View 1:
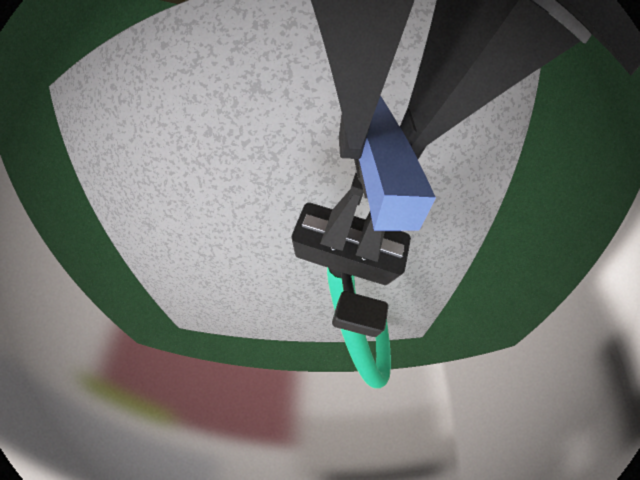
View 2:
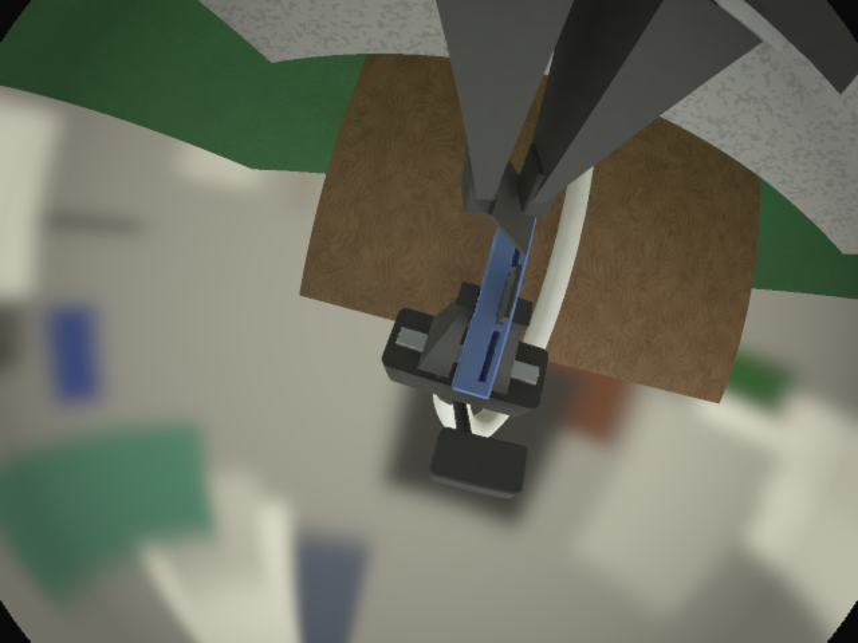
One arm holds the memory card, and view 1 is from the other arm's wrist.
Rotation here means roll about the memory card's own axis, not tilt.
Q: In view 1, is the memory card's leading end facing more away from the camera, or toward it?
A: toward
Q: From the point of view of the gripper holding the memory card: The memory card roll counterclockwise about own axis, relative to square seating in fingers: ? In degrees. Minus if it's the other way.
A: -24
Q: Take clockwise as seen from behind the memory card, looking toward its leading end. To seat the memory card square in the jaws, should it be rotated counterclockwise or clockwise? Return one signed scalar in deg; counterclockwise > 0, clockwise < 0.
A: 24
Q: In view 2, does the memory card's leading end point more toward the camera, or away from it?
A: away
